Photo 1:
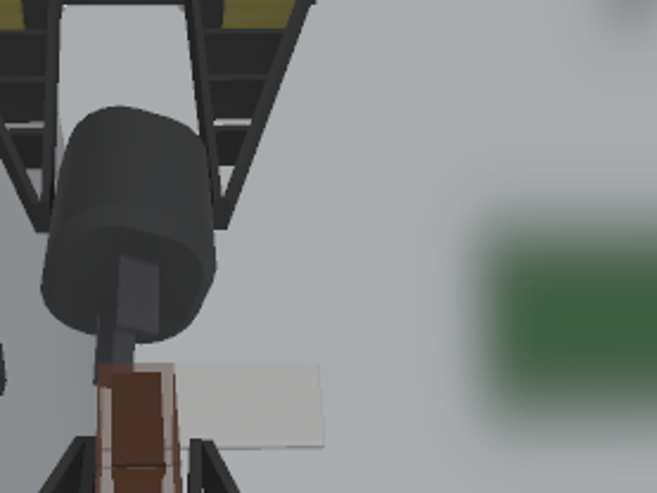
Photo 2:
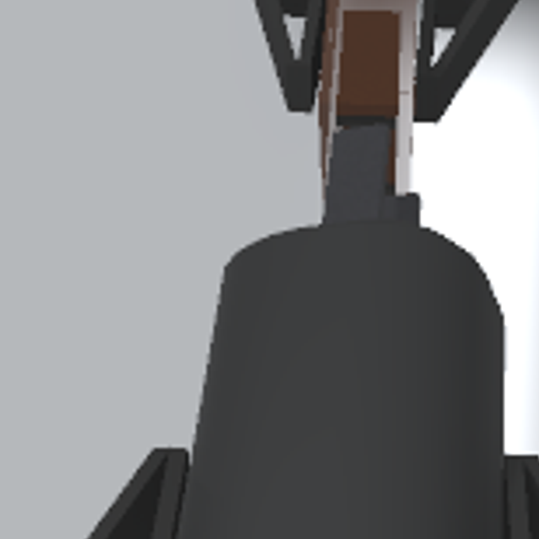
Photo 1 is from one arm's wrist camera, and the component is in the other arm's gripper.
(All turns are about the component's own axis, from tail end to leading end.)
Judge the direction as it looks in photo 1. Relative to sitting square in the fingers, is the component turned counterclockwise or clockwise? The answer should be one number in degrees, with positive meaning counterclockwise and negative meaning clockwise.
-18
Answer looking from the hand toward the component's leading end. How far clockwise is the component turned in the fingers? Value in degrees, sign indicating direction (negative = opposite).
-18
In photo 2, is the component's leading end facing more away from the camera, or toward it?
Away
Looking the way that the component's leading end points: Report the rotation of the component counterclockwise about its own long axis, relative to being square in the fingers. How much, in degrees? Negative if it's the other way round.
+18
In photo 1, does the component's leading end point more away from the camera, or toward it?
Toward
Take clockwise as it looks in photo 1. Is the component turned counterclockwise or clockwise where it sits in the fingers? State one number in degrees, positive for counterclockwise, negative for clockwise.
-18
